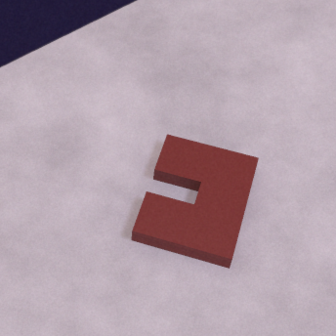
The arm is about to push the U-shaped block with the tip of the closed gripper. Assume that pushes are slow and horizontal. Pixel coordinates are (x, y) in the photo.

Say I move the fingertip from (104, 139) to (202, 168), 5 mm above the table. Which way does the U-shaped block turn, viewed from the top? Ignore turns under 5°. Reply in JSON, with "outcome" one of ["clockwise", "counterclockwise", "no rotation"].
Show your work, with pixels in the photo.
In the photo, it goes mostly right.
The center of mass is at (199, 198).
The push's line passes above the center of mass.
Pushing right, above the center of mass, turns it clockwise.
Answer: {"outcome": "clockwise"}
